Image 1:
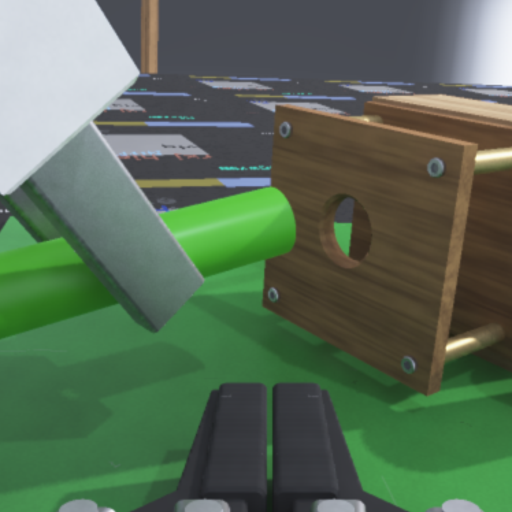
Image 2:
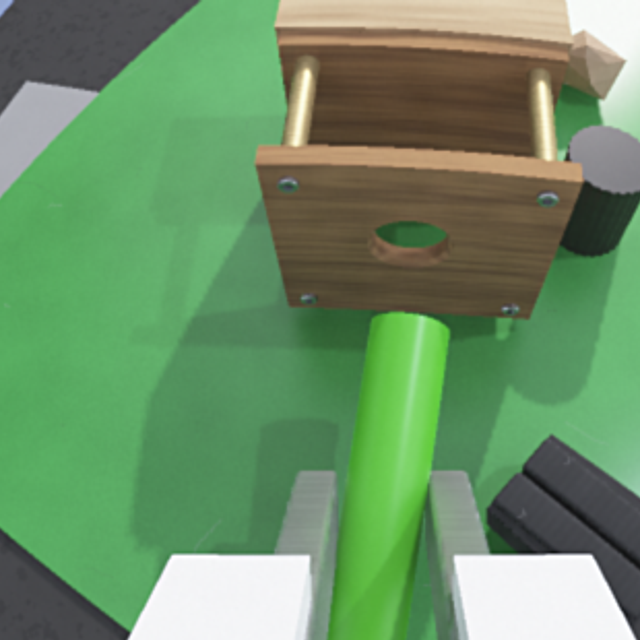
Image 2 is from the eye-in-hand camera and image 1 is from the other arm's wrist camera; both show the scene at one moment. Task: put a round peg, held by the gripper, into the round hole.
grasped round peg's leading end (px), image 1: [276, 220]
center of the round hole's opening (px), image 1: [344, 231]
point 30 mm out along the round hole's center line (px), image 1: [242, 249]
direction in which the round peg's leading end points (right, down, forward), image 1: [0.83, -0.25, 0.50]
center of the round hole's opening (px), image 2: [410, 245]
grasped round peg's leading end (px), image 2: [410, 327]
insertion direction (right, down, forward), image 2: [0.05, -0.97, 0.24]
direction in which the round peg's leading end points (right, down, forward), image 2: [0.15, -0.98, 0.10]
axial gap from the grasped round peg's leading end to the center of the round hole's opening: 21.9 mm
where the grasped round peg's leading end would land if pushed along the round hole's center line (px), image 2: [414, 230]
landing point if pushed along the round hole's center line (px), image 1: [348, 209]
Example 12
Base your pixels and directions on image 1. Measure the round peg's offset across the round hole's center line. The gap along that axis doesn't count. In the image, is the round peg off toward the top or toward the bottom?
Top
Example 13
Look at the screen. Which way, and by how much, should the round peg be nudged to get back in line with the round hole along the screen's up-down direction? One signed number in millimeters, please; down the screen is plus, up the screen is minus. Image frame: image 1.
+4.9 mm
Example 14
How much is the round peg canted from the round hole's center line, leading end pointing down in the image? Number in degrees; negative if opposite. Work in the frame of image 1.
-5.1
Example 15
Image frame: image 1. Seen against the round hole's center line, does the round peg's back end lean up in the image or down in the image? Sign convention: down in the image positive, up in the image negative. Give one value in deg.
5.1
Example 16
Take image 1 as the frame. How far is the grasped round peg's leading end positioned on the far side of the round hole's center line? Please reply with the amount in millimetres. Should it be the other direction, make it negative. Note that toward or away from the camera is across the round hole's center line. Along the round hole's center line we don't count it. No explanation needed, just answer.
-2.6
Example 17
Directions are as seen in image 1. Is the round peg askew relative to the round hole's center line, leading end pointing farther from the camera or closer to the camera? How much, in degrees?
closer, 7.9°
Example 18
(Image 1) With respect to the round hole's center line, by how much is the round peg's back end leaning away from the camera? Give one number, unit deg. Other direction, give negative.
7.9
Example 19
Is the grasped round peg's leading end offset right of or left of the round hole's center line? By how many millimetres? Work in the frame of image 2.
right, 0.7 mm
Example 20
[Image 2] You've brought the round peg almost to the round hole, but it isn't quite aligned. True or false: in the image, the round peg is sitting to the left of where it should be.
False
